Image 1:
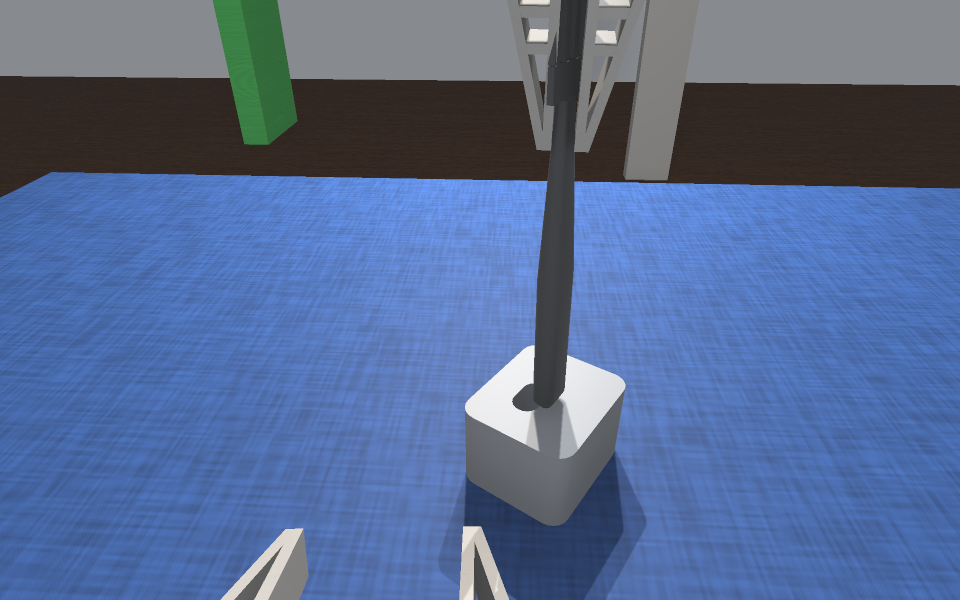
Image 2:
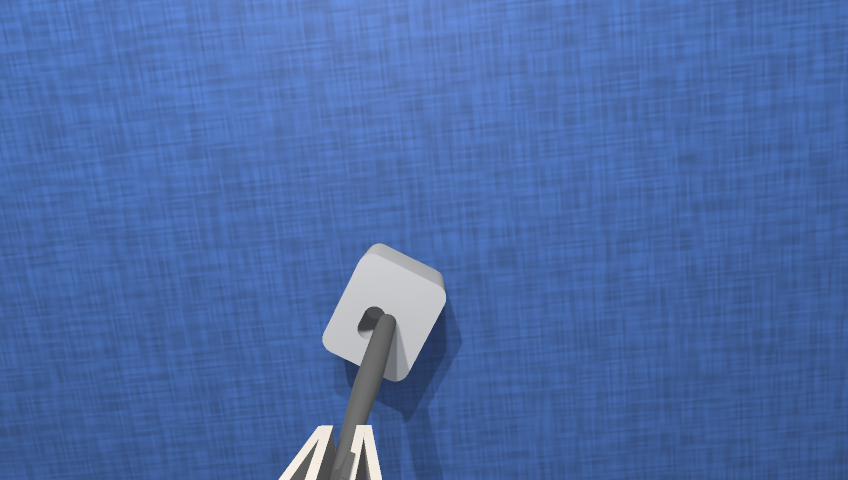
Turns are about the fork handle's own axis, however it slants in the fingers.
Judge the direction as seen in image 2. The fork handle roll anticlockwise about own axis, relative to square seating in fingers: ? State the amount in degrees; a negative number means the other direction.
-27
